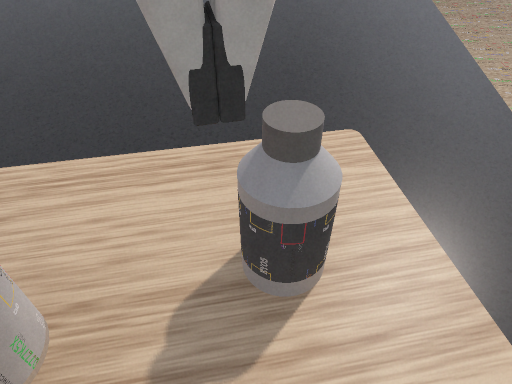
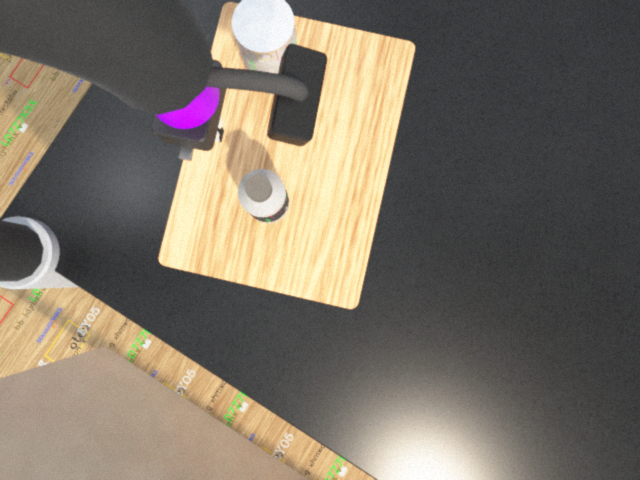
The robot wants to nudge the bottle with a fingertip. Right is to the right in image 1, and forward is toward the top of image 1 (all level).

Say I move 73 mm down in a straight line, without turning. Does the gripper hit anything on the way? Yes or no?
No
